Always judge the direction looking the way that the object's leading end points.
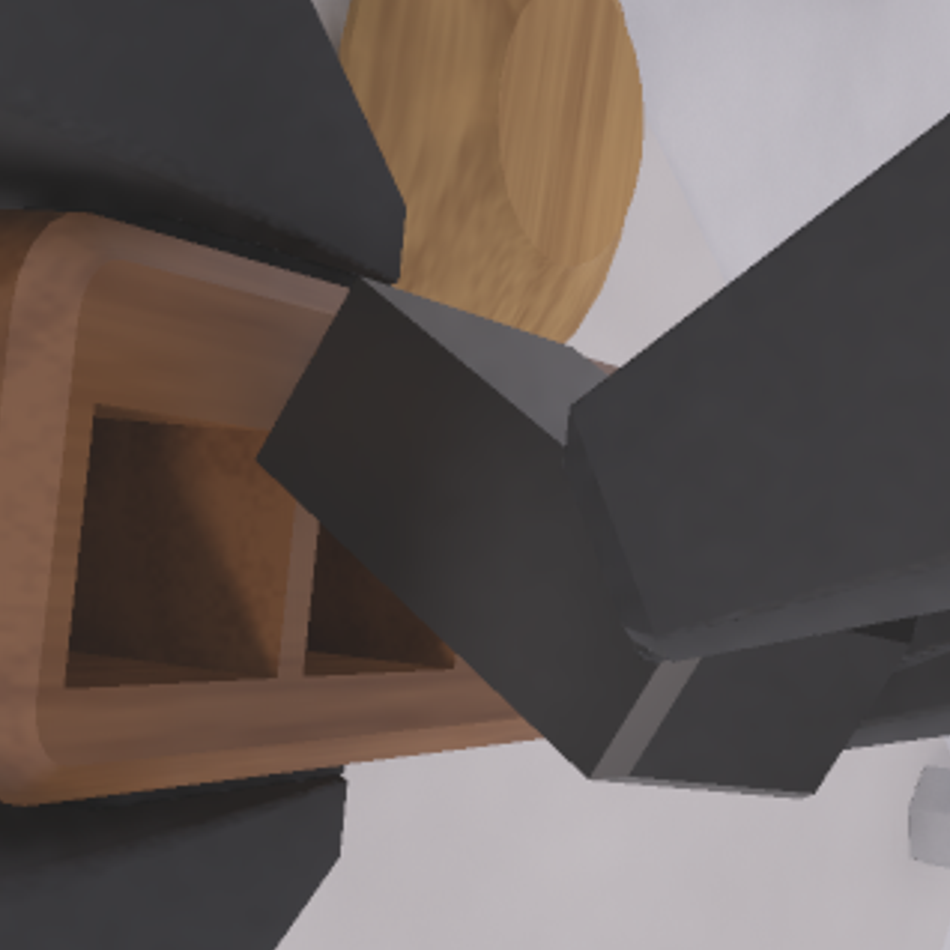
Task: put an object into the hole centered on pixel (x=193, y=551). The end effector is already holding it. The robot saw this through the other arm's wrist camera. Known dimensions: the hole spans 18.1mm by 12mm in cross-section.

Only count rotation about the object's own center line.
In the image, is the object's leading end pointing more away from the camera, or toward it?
Away
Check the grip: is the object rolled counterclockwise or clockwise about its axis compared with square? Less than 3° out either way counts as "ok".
Counterclockwise
